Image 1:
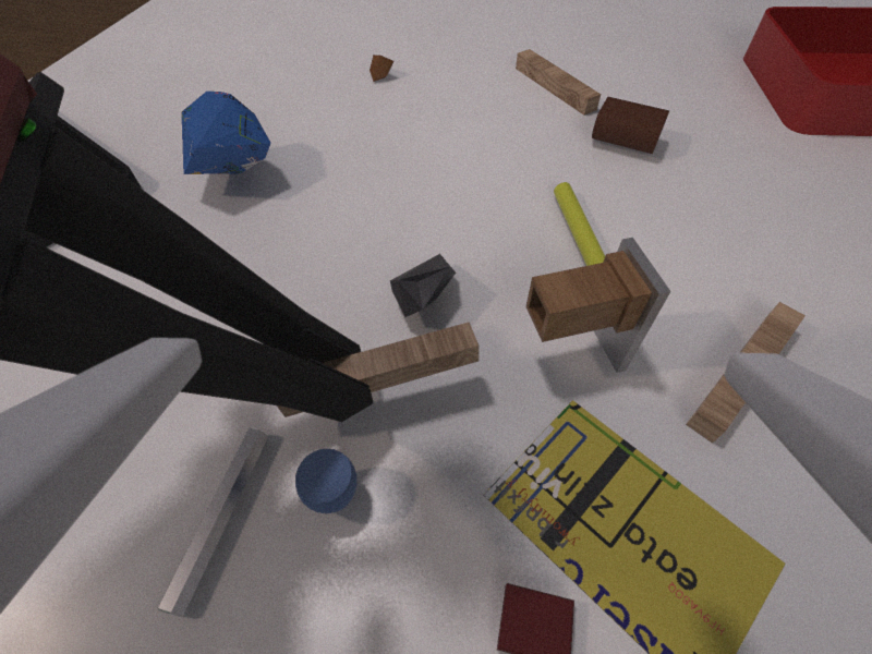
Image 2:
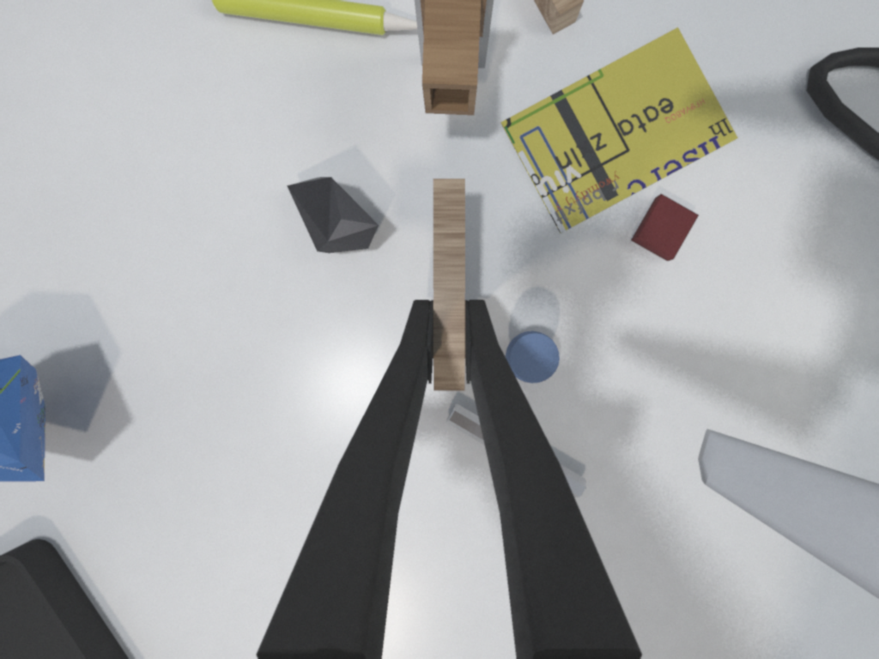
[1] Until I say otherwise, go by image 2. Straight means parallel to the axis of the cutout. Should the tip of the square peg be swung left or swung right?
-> It should be swung right.
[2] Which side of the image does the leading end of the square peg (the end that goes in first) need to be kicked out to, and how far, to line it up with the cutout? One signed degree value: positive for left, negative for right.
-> -2°
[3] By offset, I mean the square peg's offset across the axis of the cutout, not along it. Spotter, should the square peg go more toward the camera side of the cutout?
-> Yes
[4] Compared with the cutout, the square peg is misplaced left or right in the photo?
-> Right
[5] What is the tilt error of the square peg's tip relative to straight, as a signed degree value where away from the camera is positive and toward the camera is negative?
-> -3°
